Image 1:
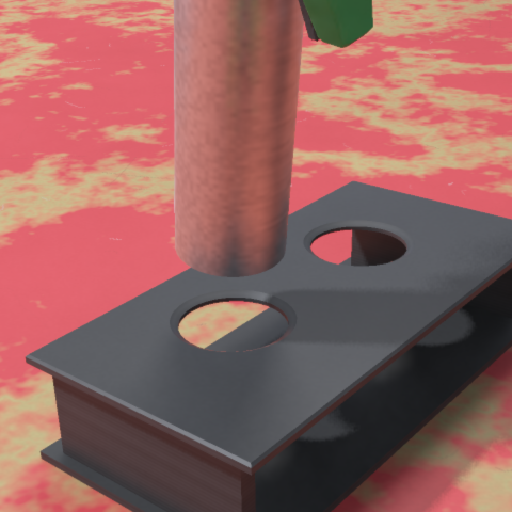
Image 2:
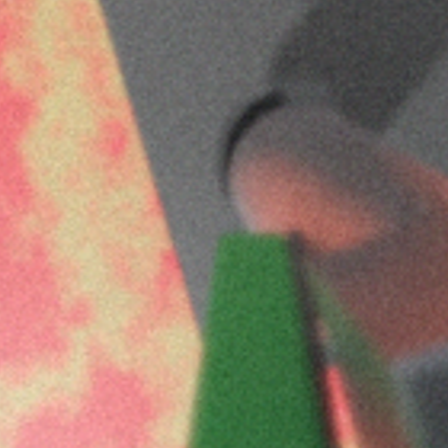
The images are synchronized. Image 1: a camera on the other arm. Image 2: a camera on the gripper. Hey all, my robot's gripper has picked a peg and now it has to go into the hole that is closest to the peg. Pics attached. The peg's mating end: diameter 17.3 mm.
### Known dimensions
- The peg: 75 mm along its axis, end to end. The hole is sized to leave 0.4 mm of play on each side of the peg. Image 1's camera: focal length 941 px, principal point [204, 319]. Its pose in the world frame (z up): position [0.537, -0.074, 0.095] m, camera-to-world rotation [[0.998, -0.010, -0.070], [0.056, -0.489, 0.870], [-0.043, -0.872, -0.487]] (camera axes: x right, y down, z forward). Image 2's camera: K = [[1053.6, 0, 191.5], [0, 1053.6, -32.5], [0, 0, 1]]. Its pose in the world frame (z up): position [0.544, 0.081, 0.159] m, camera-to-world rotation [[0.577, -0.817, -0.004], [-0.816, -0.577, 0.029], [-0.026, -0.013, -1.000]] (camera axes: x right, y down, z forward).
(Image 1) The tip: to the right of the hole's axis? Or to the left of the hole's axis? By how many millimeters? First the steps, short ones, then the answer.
Tip at [230, 245], hole at [233, 319]
Gap along the axis ≈ 13.1 mm
Pushed straight in, it lands at [232, 319]
Its miss has a component of 0.4 px to the left
Scale that way ≈ 6.17 px/mm
Offset = 0.4 / 6.17 = 0.1 mm
Final answer: 0.1 mm left
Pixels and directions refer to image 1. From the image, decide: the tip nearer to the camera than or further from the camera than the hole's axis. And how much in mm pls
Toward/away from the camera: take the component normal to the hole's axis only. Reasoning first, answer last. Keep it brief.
Tip at [230, 245], hole at [233, 319]
Gap along the axis ≈ 13.1 mm
Pushed straight in, it lands at [232, 319]
Its miss has a component of 0.1 px nearer to the camera
Scale that way ≈ 3.01 px/mm
Offset = 0.1 / 3.01 = 0.0 mm
Final answer: 0.0 mm
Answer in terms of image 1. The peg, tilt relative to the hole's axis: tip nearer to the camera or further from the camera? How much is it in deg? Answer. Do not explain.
8° further
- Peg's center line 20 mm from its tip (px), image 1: [234, 127]
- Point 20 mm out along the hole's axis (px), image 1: [229, 204]
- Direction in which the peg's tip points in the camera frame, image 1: [-0.02, 0.79, 0.61]
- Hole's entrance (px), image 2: [293, 157]
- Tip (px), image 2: [301, 177]
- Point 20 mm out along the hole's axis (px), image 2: [306, 187]
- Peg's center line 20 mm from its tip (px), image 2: [347, 219]
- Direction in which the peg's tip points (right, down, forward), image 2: [-0.13, -0.01, 0.99]
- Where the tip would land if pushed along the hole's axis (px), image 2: [293, 158]
